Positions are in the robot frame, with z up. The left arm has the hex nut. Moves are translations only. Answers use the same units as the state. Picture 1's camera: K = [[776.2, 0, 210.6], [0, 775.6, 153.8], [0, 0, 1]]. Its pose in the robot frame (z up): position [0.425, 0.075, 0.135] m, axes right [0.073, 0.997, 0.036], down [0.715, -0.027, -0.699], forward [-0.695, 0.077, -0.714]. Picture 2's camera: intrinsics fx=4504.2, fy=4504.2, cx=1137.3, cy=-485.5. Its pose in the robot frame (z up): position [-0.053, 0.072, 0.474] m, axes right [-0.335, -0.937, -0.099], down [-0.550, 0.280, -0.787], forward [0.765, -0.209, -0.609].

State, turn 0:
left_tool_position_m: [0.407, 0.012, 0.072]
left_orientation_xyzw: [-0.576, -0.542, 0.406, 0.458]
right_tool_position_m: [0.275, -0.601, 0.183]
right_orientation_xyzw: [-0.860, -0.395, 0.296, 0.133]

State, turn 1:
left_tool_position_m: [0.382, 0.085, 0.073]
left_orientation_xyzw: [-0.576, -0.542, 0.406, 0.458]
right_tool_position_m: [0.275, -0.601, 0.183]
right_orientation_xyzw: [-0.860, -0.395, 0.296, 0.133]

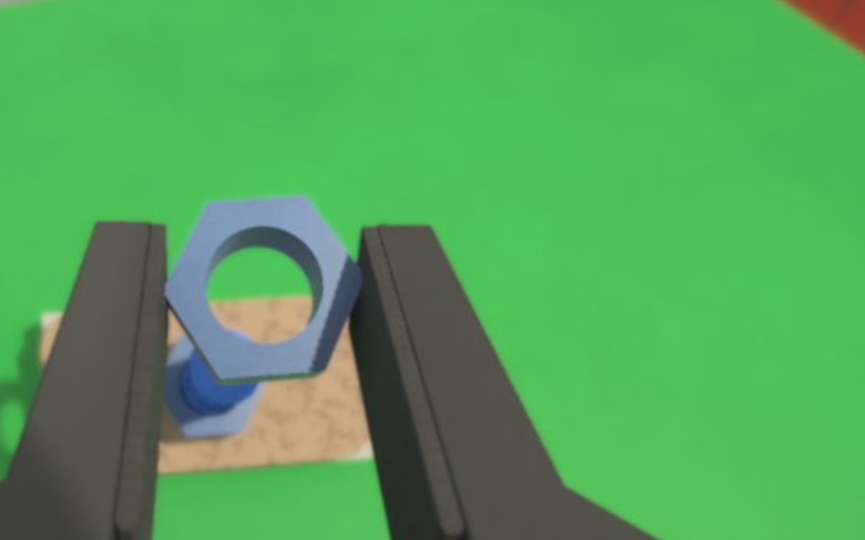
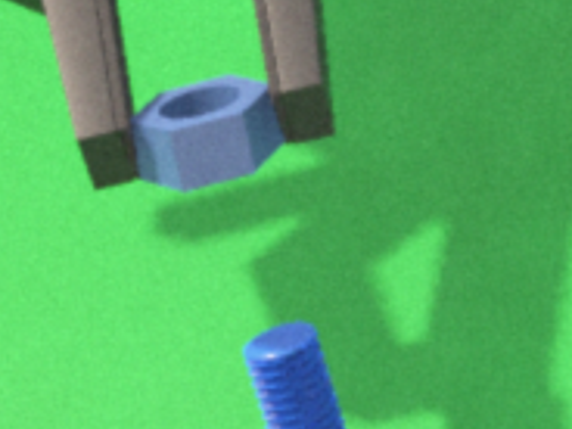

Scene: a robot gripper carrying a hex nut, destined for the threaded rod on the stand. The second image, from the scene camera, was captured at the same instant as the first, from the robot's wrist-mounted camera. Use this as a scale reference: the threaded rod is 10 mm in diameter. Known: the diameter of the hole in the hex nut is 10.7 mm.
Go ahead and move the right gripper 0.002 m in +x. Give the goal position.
[0.277, -0.601, 0.183]

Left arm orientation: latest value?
[-0.576, -0.542, 0.406, 0.458]
